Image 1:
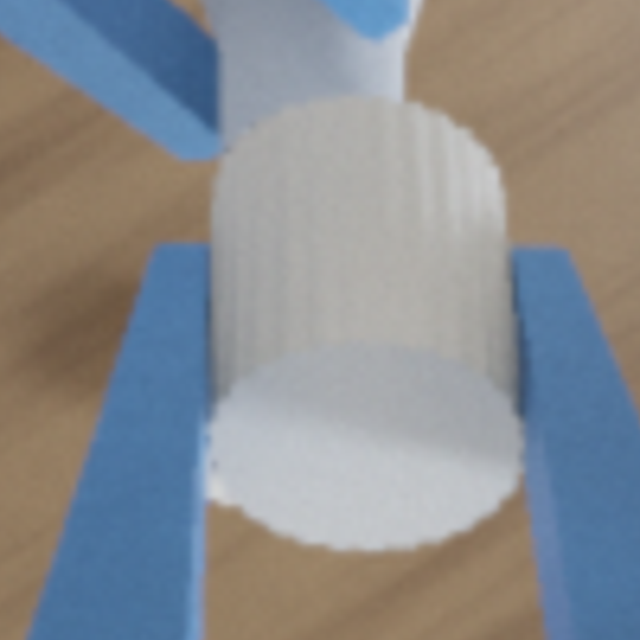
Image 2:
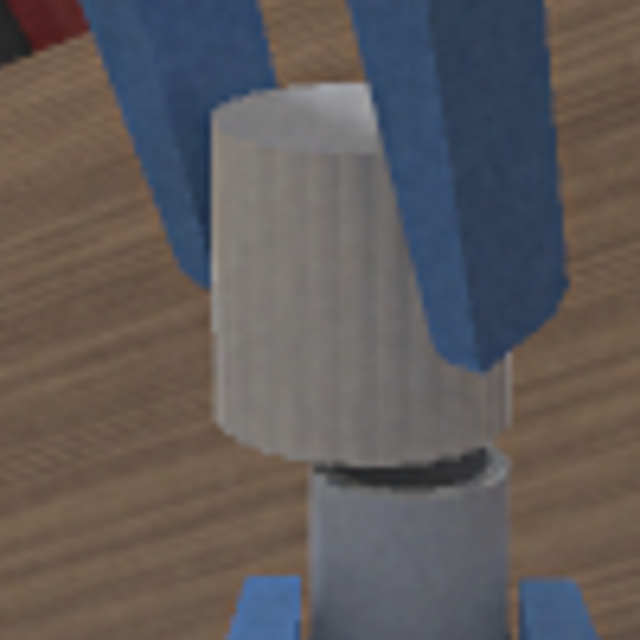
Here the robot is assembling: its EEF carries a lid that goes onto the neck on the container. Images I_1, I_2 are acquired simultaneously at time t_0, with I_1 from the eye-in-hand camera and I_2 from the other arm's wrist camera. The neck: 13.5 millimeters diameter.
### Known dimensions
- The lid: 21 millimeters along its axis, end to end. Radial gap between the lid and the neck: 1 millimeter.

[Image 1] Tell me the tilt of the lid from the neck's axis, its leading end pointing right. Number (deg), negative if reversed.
0
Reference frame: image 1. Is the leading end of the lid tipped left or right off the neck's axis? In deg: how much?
0°
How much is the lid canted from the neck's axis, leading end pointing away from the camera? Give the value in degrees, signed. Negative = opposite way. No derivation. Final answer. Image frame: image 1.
0
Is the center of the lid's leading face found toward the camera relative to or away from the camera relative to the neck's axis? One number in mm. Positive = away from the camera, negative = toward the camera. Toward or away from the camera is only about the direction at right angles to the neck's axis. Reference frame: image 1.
-1
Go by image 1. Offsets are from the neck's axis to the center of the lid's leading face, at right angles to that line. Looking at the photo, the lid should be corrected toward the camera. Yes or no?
No
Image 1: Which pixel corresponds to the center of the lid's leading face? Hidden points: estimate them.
x=356, y=199
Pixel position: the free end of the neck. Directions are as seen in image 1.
x=313, y=182
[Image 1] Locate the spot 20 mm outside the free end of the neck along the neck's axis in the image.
x=317, y=416
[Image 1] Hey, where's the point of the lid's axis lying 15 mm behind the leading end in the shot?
x=363, y=375
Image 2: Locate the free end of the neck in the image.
x=408, y=458
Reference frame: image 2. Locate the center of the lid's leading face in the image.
x=362, y=411
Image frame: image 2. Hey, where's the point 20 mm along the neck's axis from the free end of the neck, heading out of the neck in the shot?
x=407, y=170
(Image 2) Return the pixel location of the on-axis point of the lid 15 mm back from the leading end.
x=361, y=197
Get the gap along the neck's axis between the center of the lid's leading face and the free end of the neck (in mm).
3
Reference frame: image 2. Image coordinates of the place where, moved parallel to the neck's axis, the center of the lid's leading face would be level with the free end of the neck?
x=362, y=451
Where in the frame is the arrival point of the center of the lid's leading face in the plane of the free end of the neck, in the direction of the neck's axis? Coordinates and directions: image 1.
x=355, y=169
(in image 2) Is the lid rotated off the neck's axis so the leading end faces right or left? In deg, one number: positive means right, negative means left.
0
